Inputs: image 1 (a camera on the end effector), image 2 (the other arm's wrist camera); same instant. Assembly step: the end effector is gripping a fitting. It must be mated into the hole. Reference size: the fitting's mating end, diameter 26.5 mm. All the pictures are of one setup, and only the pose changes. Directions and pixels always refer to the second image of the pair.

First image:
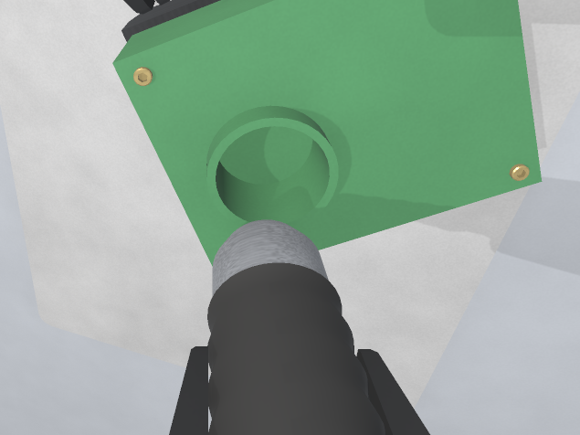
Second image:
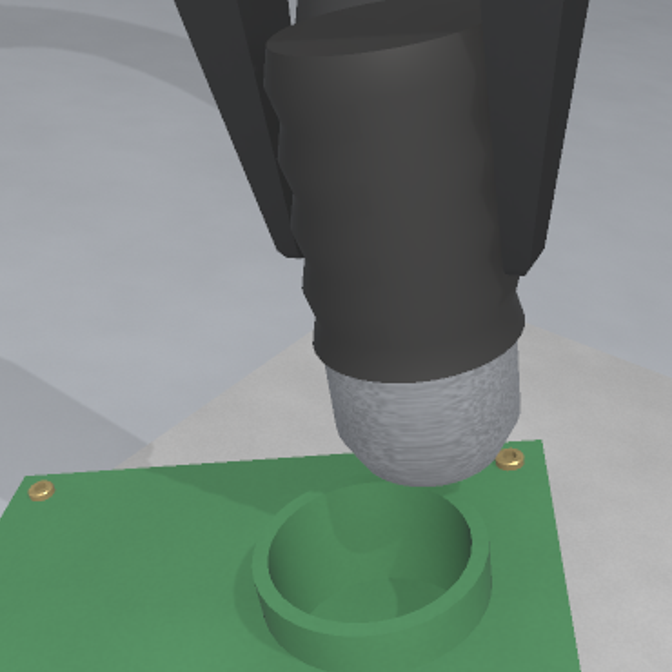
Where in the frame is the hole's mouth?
(368, 546)
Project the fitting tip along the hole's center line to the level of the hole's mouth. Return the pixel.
(432, 461)

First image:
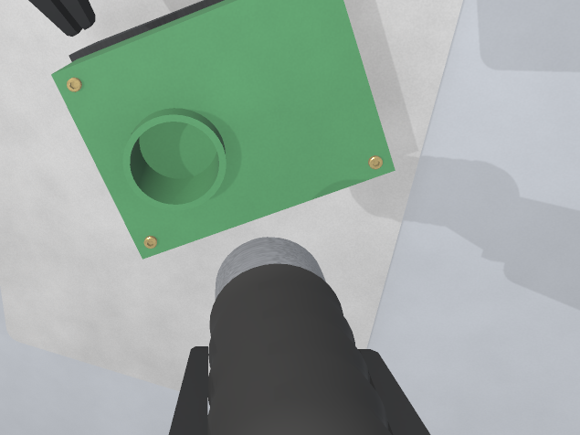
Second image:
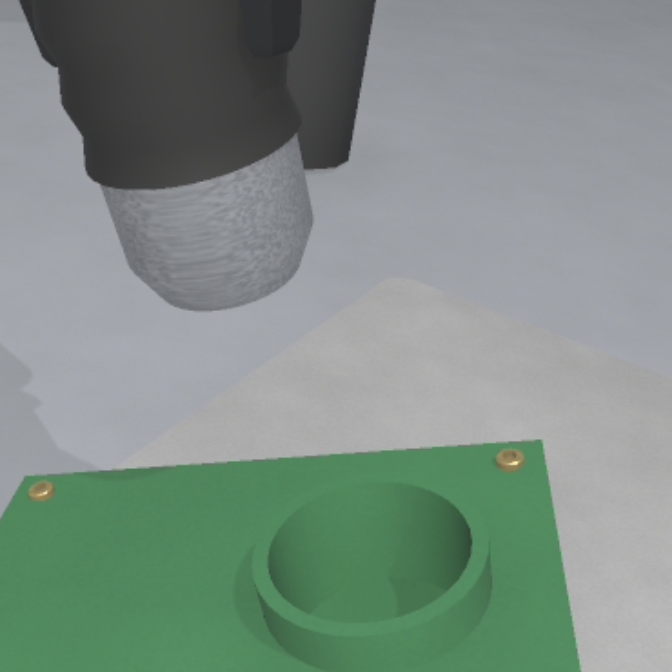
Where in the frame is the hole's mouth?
(368, 546)
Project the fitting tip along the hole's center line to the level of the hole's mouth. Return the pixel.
(270, 443)

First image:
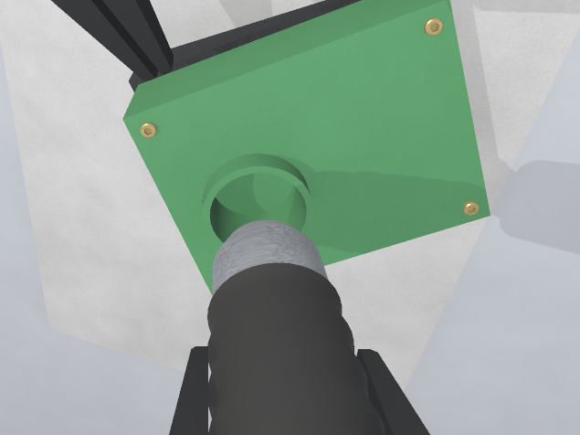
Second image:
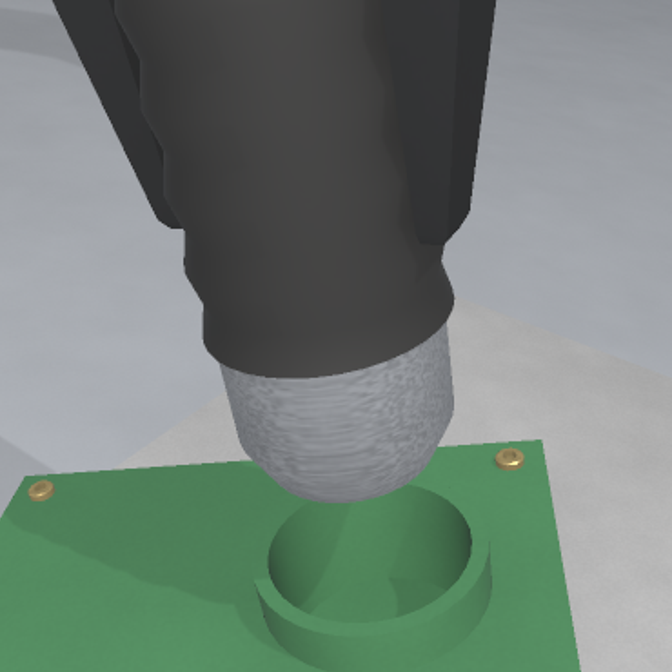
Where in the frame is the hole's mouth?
(368, 546)
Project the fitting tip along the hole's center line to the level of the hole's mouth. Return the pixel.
(368, 546)

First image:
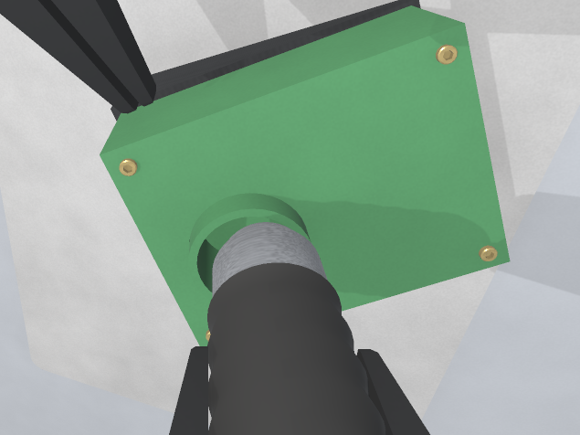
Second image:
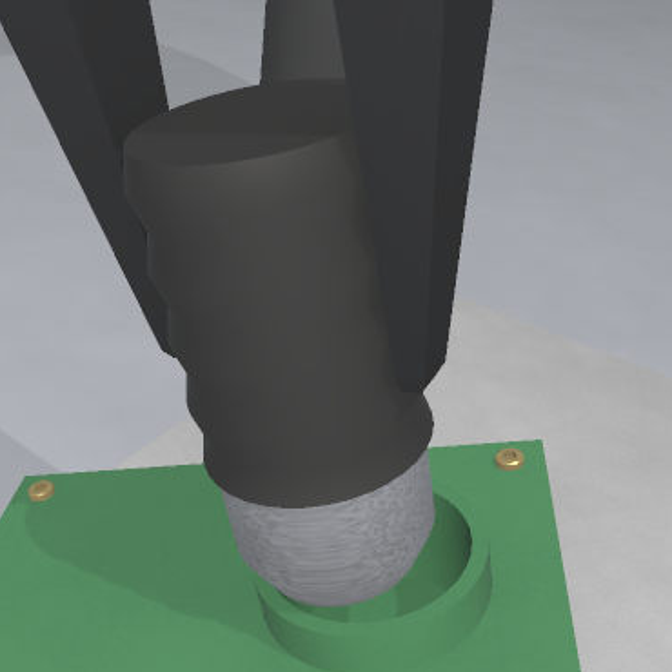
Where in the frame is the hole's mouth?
(368, 546)
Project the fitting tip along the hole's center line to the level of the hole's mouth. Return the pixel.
(340, 551)

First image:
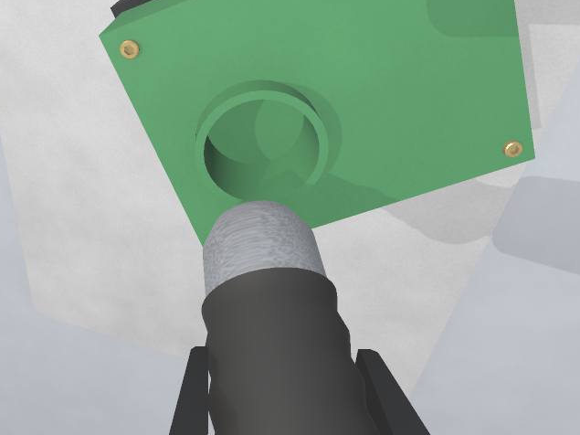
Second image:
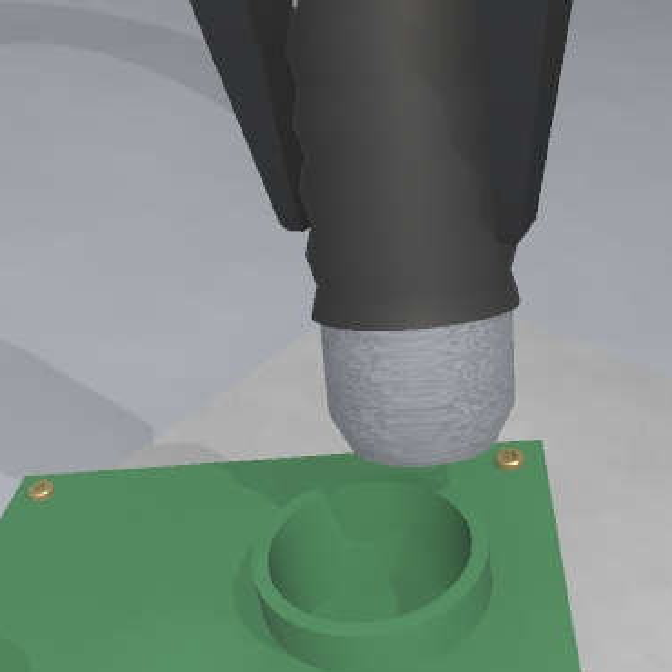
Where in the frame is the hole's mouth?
(368, 546)
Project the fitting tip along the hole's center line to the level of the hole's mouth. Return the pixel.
(426, 469)
